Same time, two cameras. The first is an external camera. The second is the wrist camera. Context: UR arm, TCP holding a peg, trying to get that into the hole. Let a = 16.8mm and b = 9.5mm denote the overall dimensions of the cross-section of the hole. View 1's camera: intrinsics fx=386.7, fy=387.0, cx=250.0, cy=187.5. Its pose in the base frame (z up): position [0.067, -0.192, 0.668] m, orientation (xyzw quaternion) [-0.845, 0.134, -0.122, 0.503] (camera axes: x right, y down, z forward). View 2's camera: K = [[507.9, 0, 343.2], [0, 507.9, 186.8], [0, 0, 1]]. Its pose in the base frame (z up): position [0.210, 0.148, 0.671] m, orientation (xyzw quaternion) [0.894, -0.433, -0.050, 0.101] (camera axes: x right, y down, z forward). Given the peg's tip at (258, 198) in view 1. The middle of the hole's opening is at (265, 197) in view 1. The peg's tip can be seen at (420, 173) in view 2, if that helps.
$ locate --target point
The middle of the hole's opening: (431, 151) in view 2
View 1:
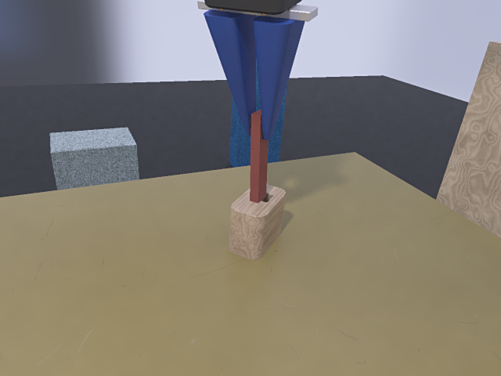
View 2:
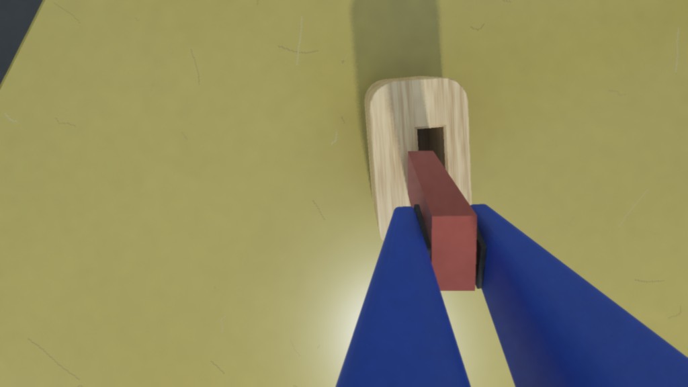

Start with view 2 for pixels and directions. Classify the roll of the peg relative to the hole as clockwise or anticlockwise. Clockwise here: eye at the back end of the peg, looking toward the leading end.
clockwise
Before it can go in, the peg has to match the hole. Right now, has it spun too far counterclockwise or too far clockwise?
clockwise
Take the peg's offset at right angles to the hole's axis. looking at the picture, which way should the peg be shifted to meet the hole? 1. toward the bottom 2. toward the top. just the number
2
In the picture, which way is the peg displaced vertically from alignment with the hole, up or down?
Down
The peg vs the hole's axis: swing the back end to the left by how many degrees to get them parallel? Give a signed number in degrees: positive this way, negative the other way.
-4
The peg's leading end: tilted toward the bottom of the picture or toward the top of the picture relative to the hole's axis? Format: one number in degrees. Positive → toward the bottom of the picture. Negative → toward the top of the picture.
0
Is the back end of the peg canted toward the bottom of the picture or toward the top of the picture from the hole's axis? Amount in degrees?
0°
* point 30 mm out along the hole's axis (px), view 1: (268, 168)
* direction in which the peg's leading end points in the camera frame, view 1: [-0.02, 0.90, 0.44]
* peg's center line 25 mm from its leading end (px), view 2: (426, 188)
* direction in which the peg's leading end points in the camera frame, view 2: [0.06, -0.23, 0.97]
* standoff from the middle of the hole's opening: 0.4 mm
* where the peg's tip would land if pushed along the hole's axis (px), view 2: (420, 172)
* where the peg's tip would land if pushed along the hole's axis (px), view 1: (258, 199)
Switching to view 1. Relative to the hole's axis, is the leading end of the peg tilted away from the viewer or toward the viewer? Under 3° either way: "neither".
neither
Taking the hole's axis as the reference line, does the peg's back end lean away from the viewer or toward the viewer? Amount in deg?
away, 1°
